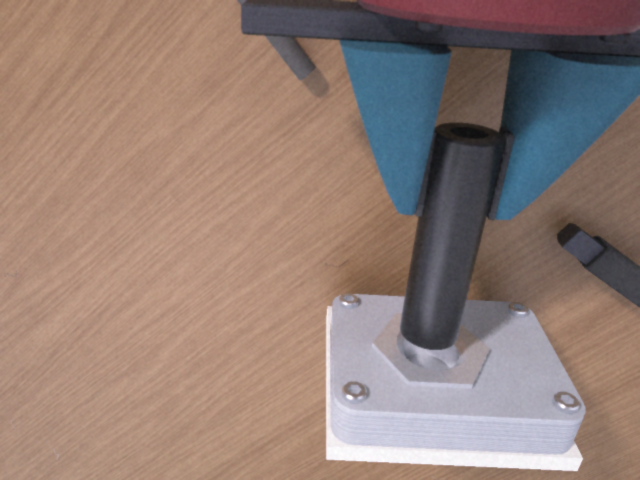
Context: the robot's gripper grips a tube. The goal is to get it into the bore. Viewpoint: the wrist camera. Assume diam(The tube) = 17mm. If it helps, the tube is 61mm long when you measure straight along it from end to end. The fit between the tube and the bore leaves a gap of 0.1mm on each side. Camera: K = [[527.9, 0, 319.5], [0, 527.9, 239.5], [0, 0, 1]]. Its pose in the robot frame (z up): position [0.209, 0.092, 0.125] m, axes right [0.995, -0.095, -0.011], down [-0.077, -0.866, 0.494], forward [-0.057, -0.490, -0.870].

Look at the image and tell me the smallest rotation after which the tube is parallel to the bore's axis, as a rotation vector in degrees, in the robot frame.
[0, 0, 0]
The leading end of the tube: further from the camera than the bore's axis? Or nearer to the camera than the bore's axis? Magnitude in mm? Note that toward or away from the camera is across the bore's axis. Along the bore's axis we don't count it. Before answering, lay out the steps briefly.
Tip at (428, 330), bore at (431, 345)
Gap along the axis ≈ 6.3 mm
Pushed straight in, it lands at (425, 347)
Its miss has a component of 2.9 px nearer to the camera
Scale that way ≈ 2.11 px/mm
Offset = 2.9 / 2.11 = 1.4 mm
So: Nearer, 1.4 mm
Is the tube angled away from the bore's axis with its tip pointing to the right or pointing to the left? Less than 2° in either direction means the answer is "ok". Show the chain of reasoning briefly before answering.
Tip at (428, 330)
50 mm back along its center line: (460, 173)
If it were straight, that would be at (459, 173)
The difference has a component of 0.8 px to the right
At about 4.13 px/mm, that's 0.8 / 4.13 = 0.2 mm
Its rear end leans asin(0.2 / 50) = 0° that way
So: ok
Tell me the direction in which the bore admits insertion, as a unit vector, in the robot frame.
[-0.15, -0.99, 0.00]
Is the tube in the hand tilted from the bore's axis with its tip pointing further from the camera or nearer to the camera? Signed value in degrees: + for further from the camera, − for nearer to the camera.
0
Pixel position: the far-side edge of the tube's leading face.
(431, 314)
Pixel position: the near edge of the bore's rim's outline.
(427, 364)
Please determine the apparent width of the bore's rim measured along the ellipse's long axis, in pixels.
58 px
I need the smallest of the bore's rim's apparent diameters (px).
36 px
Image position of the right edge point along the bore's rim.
(460, 352)
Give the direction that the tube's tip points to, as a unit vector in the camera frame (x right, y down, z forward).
[-0.06, 0.87, 0.49]
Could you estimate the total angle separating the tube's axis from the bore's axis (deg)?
0°
